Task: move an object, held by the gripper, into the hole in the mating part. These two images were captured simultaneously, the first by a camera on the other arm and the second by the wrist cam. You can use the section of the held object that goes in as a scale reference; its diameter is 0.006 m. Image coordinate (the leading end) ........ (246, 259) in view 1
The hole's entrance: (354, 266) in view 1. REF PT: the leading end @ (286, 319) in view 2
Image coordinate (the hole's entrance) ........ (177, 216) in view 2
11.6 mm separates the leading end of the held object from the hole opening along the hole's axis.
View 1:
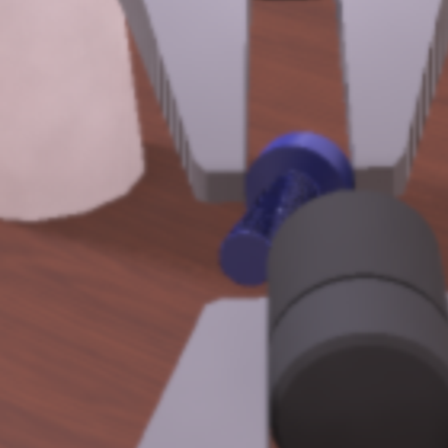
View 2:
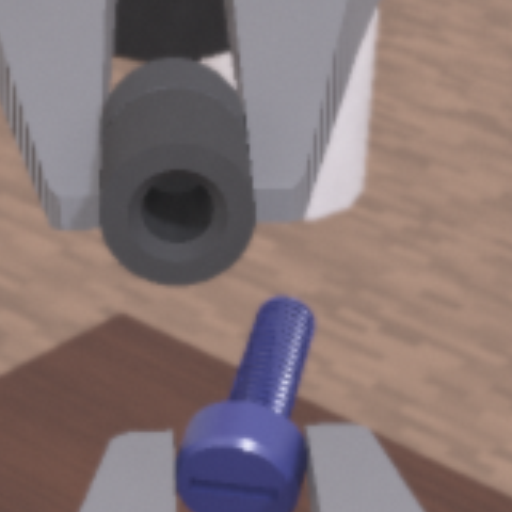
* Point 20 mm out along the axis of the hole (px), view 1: (346, 163)
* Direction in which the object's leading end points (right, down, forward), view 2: [0.23, -0.66, 0.72]
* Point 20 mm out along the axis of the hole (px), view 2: (181, 310)
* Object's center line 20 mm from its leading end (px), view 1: (296, 193)
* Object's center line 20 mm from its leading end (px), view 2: (244, 455)
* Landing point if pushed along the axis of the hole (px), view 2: (278, 264)

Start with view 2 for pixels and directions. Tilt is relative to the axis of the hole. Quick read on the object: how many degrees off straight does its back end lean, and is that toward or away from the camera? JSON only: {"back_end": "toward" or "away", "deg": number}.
{"back_end": "away", "deg": 8.7}

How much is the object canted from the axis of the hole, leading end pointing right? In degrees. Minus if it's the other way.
15.3

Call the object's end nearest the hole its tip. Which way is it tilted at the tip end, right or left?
right
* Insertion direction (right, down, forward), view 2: [-0.02, -0.54, 0.84]

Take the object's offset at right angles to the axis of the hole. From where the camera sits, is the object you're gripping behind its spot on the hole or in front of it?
Behind
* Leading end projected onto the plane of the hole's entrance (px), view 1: (245, 323)

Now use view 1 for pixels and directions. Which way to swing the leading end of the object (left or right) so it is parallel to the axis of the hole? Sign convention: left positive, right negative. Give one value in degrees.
-14.7
